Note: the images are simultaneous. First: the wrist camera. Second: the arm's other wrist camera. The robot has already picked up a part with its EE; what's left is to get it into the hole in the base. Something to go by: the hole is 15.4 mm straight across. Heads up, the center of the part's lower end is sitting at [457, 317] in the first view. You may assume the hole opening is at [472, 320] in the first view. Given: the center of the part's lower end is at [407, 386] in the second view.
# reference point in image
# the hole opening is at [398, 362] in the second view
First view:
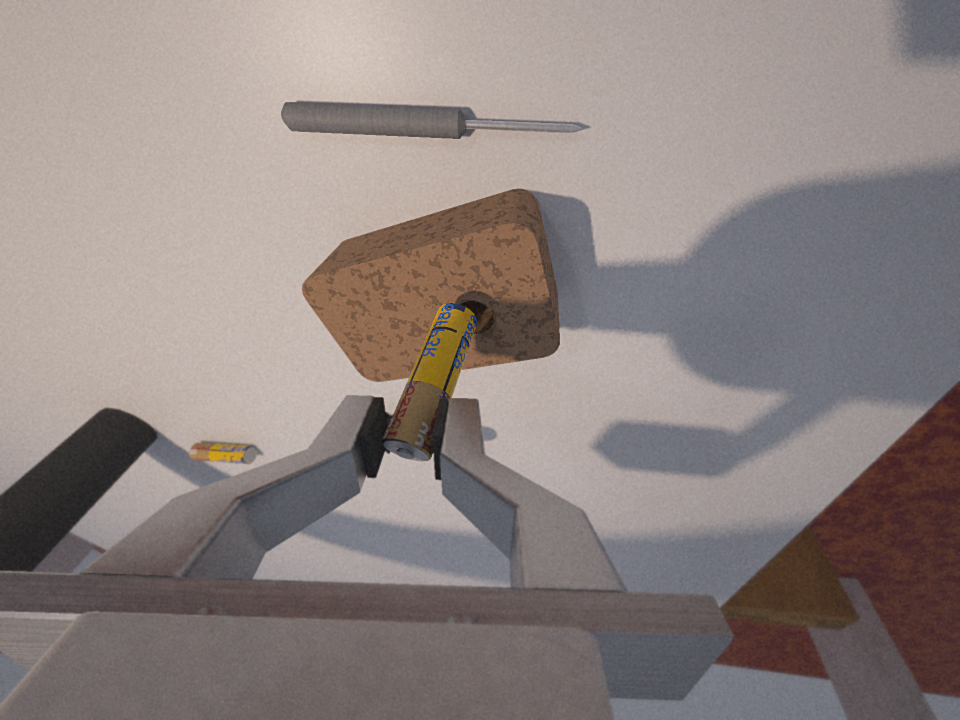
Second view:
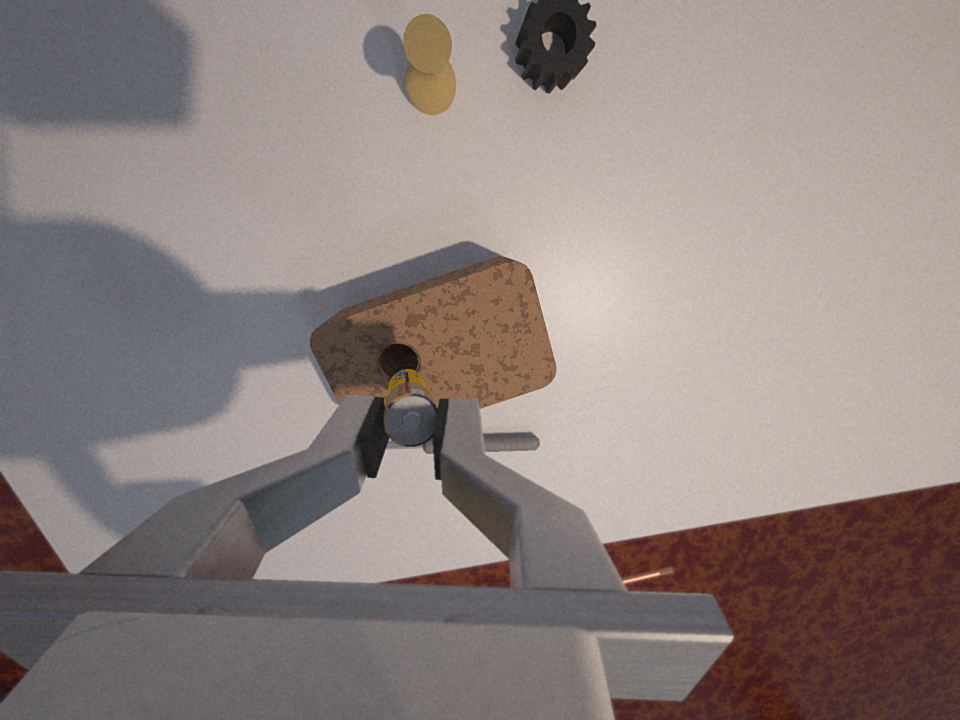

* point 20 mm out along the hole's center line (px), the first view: [464, 355]
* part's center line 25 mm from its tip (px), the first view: [434, 376]
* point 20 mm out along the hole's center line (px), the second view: [392, 381]
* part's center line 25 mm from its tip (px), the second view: [409, 400]
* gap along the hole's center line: 0.85 cm
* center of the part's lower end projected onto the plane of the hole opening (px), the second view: [409, 378]
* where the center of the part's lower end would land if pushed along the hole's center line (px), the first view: [461, 303]
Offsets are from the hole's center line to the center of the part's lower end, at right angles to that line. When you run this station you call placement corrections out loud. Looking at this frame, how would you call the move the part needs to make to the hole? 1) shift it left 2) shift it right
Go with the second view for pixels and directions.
1
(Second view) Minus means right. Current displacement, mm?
-6.0 mm
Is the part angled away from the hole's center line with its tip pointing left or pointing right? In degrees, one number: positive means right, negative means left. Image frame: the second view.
-3
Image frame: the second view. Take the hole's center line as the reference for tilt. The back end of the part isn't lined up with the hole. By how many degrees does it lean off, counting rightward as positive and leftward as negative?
+3°
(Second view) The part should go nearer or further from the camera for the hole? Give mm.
Nearer, 5.6 mm.
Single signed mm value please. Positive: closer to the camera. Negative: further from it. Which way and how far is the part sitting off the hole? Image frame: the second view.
-5.6
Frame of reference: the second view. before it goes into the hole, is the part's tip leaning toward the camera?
no
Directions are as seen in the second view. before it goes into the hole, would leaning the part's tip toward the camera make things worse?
no
